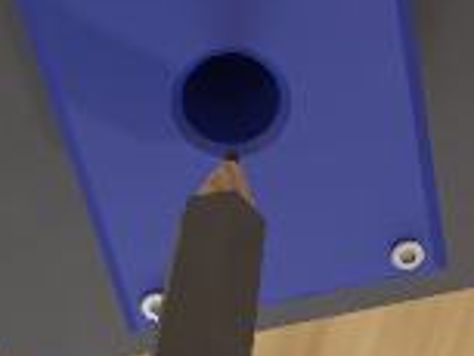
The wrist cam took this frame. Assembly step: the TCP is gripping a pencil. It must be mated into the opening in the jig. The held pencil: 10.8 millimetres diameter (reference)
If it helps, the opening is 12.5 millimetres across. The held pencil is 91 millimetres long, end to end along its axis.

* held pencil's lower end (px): (232, 155)
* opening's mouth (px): (231, 104)
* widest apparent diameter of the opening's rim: 100 px
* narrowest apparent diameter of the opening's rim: 91 px
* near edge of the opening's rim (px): (226, 57)
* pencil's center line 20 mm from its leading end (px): (219, 238)
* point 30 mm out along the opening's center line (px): (244, 231)
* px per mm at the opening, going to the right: 8.0
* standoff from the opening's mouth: 2.4 mm
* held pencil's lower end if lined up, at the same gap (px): (232, 113)

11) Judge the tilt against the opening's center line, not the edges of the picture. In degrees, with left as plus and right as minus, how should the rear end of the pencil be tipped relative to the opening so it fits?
-7°

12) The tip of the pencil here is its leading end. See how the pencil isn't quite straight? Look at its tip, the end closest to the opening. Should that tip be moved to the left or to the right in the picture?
Left

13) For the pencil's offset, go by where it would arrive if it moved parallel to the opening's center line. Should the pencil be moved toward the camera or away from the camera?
toward the camera

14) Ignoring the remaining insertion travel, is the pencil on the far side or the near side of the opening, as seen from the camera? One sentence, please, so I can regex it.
It is on the far side.

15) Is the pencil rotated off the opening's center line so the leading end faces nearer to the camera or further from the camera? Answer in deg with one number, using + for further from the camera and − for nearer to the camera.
1
